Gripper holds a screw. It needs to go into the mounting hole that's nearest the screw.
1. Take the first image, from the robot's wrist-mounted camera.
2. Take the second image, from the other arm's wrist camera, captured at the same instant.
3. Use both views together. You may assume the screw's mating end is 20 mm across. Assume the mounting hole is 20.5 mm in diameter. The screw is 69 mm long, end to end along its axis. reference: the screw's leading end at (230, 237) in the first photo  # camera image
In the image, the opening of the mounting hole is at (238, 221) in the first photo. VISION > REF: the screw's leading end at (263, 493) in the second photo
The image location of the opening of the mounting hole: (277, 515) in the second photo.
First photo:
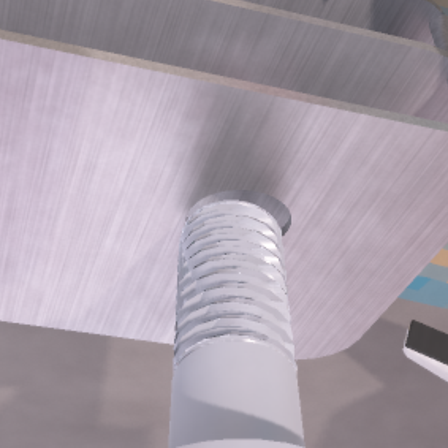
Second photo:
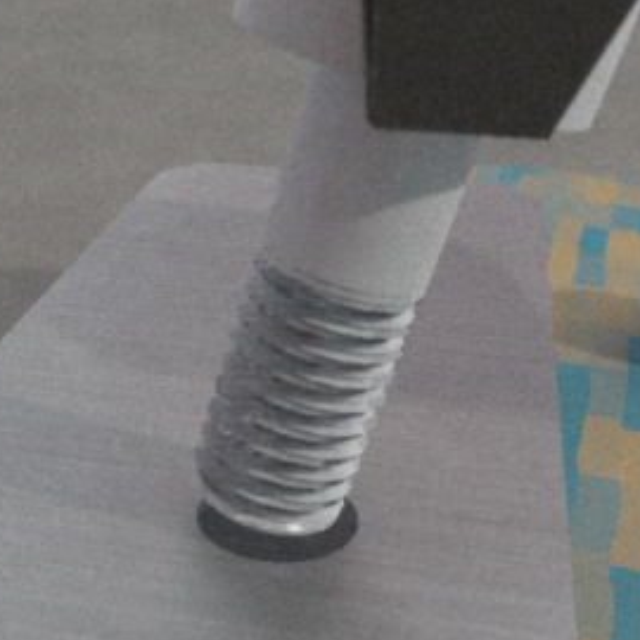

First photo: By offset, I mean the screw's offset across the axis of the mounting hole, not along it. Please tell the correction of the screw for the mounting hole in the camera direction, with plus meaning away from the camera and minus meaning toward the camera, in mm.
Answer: -1.6 mm

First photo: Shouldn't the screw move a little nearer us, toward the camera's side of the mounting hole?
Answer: Yes

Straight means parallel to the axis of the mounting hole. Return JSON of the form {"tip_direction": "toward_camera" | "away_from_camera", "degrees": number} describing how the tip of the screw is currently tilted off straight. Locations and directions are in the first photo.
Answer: {"tip_direction": "away_from_camera", "degrees": 14.2}

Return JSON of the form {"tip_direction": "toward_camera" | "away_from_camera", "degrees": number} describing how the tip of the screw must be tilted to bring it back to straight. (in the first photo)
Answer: {"tip_direction": "toward_camera", "degrees": 14.2}

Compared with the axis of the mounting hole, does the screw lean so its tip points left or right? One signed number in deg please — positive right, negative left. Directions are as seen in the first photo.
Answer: -0.5

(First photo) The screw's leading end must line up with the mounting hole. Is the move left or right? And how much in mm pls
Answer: Right, 1.6 mm

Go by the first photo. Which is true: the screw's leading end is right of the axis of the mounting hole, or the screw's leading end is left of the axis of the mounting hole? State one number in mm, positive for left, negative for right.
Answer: 1.6

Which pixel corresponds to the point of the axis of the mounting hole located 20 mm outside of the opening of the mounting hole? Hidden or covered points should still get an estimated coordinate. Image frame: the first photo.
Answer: (241, 321)

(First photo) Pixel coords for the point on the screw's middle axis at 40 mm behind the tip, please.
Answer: (236, 435)

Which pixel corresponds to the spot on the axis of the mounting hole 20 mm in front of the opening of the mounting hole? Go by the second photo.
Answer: (285, 371)

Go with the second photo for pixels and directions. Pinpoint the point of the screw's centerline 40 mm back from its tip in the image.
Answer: (368, 188)

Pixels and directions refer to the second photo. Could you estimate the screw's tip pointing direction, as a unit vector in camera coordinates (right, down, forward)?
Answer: [-0.25, 0.83, 0.49]

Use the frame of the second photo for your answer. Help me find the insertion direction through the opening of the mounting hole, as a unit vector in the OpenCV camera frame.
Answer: [-0.01, 0.86, 0.52]

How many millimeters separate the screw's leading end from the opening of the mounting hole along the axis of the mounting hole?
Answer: 2.4 mm

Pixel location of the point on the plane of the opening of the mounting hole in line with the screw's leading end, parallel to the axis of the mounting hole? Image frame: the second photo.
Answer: (263, 509)

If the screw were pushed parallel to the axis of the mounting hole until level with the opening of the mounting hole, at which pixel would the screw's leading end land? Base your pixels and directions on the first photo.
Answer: (230, 226)

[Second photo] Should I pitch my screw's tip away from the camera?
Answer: Yes.

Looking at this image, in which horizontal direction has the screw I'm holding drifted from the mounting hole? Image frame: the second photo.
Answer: To the left.

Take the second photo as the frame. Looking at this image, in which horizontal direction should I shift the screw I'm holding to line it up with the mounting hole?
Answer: To the right.

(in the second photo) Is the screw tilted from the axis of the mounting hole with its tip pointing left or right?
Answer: Left
